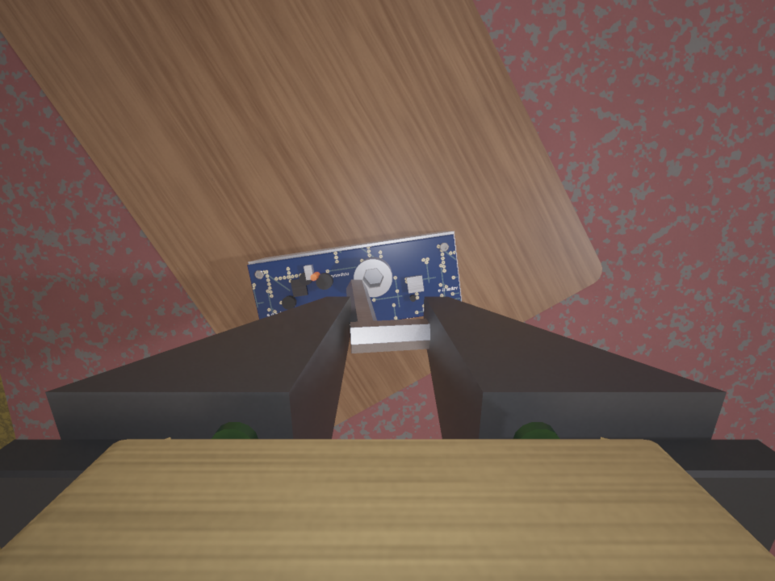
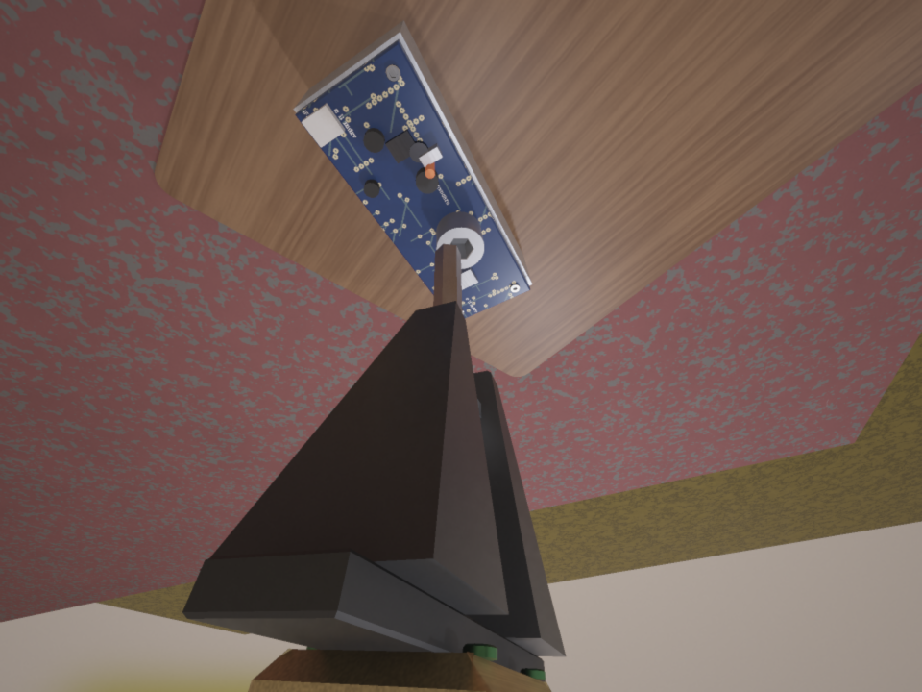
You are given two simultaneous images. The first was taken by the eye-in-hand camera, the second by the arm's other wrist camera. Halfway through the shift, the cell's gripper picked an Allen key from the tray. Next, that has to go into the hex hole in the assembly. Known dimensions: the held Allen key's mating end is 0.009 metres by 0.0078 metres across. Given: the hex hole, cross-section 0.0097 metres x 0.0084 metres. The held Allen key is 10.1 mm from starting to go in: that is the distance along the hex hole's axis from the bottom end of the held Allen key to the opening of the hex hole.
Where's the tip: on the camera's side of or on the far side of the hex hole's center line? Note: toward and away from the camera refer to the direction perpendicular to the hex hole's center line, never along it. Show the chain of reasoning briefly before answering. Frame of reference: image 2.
Tip at (448, 252), hex hole at (460, 249)
Gap along the axis ≈ 10.1 mm
Pushed straight in, it lands at (447, 236)
Its miss has a component of 13.6 px towards the camera
Scale that way ≈ 2.42 px/mm
Offset = 13.6 / 2.42 = 5.6 mm
Final answer: camera's side
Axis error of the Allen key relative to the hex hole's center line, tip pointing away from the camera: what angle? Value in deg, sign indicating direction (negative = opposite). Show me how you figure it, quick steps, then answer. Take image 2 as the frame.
Tip at (448, 252)
20 mm back along its center line: (447, 296)
If it were straight, that would be at (450, 288)
The difference has a component of 8.6 px away from the camera
At about 2.57 px/mm, that's 8.6 / 2.57 = 3.3 mm
Its tail end leans asin(3.3 / 20) = 9° that way, so its tip points towards the camera
Final answer: -9
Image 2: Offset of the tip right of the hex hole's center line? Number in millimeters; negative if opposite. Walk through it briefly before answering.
Tip at (448, 252), hex hole at (460, 249)
Gap along the axis ≈ 10.1 mm
Pushed straight in, it lands at (447, 236)
Its miss has a component of 12.2 px left
Scale that way ≈ 2.75 px/mm
Offset = 12.2 / 2.75 = 4.4 mm
Final answer: -4.4
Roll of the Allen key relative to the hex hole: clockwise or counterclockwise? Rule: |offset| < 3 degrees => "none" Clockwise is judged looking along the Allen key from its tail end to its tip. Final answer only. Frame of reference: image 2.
clockwise
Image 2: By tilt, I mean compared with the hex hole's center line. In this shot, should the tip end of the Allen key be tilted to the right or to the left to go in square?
It should be tilted to the left.
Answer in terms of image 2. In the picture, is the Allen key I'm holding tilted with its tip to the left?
No
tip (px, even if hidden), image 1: (356, 288)
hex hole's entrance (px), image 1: (373, 278)
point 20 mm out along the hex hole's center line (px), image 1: (370, 286)
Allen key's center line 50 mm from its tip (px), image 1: (365, 334)
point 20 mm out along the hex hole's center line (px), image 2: (463, 281)
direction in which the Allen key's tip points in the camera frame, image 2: [-0.02, -0.82, 0.58]
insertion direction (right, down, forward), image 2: [-0.06, -0.71, 0.71]
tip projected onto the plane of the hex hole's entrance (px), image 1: (358, 284)
